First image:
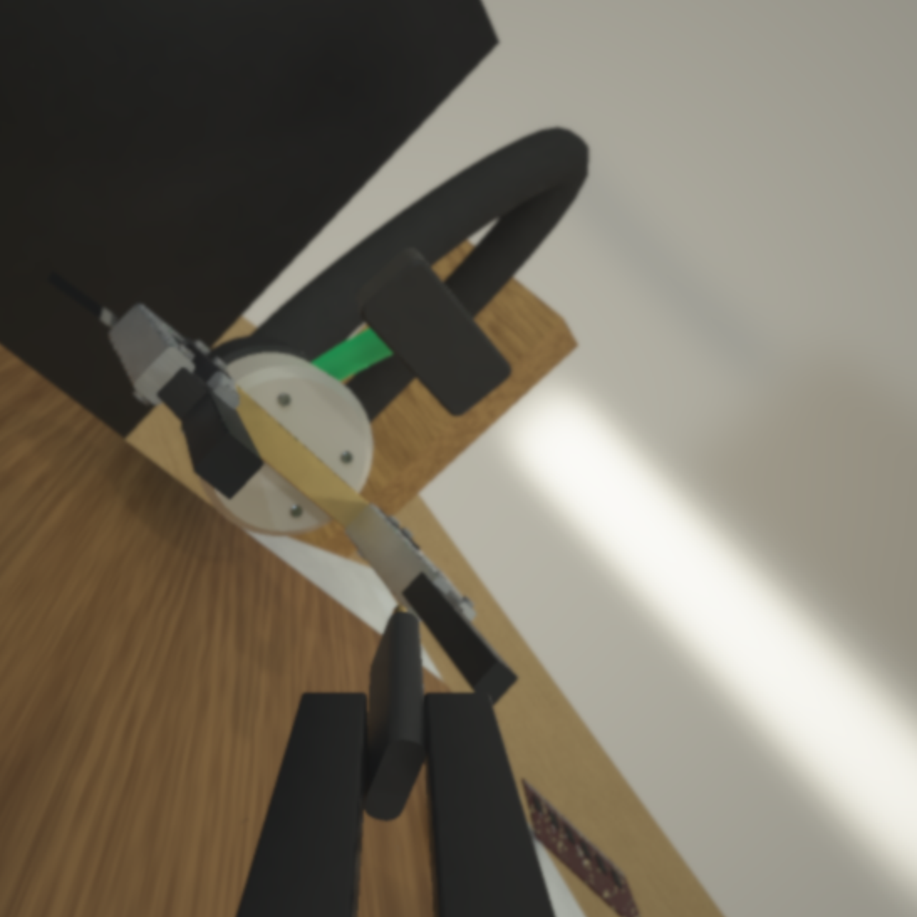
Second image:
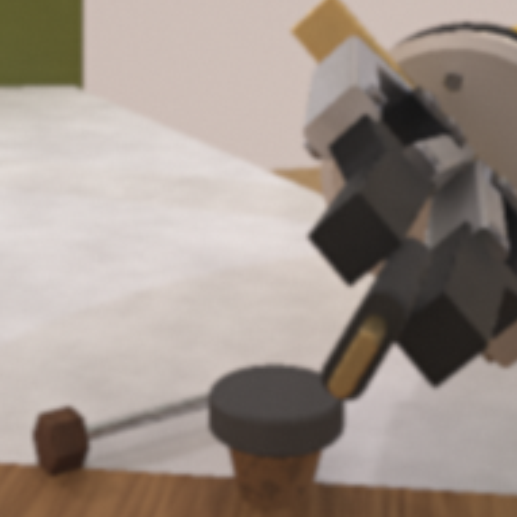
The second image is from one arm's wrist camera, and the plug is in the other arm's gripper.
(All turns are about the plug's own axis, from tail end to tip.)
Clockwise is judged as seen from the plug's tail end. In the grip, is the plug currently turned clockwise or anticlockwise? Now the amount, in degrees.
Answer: clockwise, 19 deg
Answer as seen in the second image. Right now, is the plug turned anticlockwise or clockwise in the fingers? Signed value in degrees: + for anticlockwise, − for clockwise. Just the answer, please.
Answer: 19
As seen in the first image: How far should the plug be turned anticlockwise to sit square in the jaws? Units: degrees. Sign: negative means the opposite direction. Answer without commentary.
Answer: 19
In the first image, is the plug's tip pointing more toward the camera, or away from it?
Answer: away
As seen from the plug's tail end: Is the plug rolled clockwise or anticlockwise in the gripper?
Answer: clockwise
